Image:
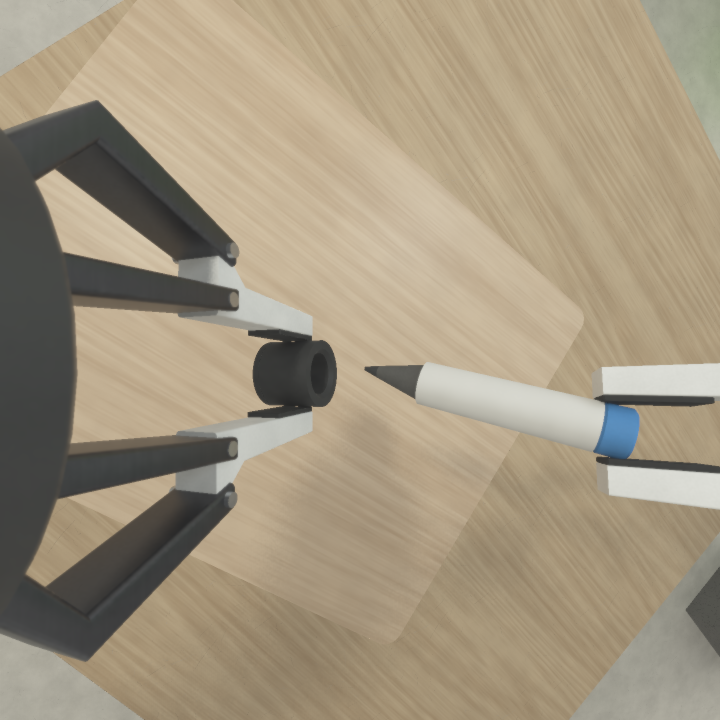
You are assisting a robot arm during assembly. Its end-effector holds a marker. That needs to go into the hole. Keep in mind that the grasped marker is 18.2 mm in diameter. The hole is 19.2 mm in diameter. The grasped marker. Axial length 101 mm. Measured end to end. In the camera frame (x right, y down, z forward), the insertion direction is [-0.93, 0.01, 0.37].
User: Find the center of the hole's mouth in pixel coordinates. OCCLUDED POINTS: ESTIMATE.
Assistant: [322, 373]

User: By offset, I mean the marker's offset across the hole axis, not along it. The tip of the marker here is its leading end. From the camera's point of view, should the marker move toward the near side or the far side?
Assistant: Toward the near side.

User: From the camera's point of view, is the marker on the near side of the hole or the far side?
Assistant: The far side.

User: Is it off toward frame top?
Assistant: Yes

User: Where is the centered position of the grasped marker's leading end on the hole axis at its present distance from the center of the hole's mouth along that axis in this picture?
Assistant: [362, 373]

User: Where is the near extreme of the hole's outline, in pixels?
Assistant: [312, 373]

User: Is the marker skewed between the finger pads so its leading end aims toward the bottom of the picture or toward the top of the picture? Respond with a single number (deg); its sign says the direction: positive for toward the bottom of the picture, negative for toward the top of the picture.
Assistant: -14

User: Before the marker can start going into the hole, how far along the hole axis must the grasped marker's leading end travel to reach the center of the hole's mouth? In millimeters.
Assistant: 20 mm

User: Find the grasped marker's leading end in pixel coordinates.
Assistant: [365, 368]

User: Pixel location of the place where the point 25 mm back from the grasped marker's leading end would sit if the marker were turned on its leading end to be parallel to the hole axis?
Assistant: [419, 367]

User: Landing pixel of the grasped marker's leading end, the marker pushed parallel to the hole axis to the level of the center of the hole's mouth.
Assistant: [326, 368]

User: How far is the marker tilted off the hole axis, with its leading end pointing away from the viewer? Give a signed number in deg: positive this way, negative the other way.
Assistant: 2

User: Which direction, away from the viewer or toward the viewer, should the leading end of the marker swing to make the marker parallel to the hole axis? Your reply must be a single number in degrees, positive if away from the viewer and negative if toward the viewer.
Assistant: -2

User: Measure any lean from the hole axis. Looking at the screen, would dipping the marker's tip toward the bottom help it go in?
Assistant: Yes

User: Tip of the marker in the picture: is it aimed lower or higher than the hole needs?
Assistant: higher

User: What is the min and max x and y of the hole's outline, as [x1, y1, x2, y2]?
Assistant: [312, 352, 331, 394]
